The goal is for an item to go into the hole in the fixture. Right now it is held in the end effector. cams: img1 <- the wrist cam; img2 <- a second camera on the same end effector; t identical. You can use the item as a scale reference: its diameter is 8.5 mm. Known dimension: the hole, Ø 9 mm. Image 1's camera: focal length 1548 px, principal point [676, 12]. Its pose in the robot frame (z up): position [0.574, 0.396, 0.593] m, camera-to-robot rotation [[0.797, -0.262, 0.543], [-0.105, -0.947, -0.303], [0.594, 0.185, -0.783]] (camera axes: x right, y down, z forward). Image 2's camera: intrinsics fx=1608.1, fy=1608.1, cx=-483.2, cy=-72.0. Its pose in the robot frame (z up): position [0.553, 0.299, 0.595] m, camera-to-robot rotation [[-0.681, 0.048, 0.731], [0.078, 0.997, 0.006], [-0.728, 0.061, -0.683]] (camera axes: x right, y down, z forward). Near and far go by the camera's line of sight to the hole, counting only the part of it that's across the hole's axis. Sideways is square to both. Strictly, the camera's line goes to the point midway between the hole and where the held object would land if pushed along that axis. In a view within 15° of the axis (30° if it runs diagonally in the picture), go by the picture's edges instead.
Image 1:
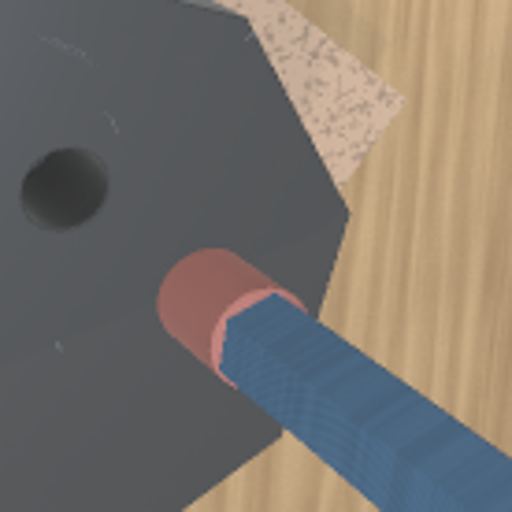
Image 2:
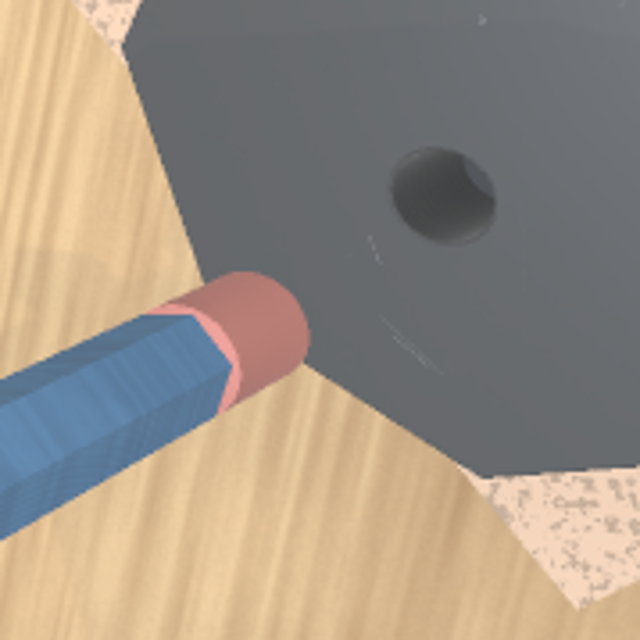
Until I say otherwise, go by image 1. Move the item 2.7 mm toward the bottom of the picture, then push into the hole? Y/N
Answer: No. Swing the item's back end 2° to the left, pivoting on its leading end. Then make that move, and push it straight in.
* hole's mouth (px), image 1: [66, 190]
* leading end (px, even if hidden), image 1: [201, 292]
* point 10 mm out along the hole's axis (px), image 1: [93, 216]
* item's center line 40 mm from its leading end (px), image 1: [431, 472]
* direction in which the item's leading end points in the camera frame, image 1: [-0.62, -0.17, 0.76]
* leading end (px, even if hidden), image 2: [259, 322]
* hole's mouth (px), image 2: [440, 197]
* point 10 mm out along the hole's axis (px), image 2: [404, 215]
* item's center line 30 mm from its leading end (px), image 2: [57, 427]
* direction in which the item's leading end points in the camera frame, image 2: [0.75, -0.07, 0.65]
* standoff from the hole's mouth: 41.9 mm
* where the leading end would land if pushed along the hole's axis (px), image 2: [437, 223]
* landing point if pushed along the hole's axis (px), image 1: [64, 166]
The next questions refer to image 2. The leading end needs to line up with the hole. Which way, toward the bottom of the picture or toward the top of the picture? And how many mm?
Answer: up, 2.0 mm
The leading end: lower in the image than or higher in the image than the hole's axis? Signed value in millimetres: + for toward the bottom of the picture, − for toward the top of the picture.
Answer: 2.0
